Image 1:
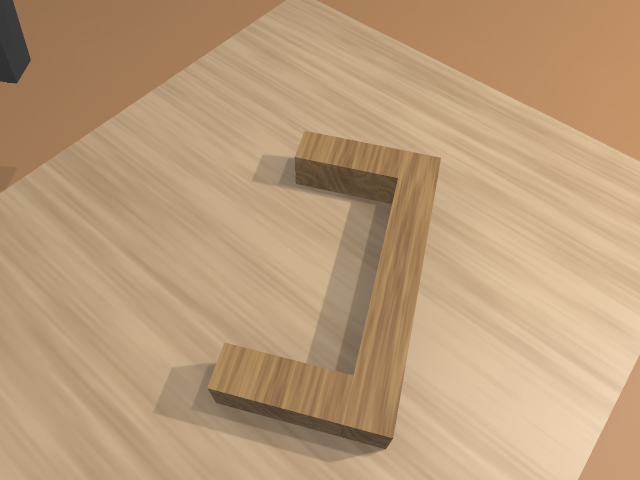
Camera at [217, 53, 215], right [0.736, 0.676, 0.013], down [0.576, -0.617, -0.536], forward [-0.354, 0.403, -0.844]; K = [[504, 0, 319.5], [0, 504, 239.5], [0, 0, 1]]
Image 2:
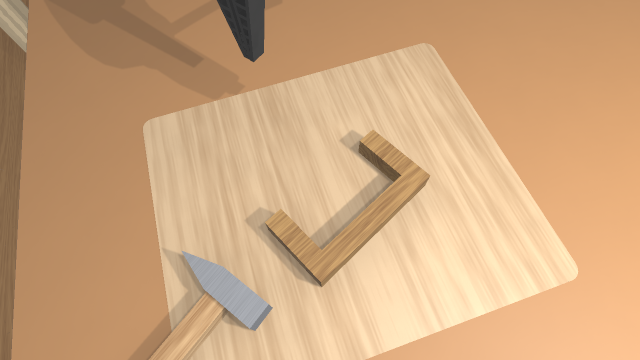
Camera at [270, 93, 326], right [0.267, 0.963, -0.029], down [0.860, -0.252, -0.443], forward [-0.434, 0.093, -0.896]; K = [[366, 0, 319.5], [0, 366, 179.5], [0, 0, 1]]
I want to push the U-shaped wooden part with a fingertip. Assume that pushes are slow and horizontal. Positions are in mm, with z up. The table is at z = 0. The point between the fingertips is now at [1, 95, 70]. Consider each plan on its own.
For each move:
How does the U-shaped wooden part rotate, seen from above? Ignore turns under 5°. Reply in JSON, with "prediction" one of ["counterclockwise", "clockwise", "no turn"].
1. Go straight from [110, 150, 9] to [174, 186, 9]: {"prediction": "clockwise"}
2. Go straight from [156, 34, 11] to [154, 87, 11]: {"prediction": "no turn"}
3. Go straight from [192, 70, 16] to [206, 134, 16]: {"prediction": "counterclockwise"}
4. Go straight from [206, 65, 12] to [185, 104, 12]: {"prediction": "no turn"}
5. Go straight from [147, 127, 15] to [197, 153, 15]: {"prediction": "counterclockwise"}
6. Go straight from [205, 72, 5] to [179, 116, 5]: {"prediction": "no turn"}
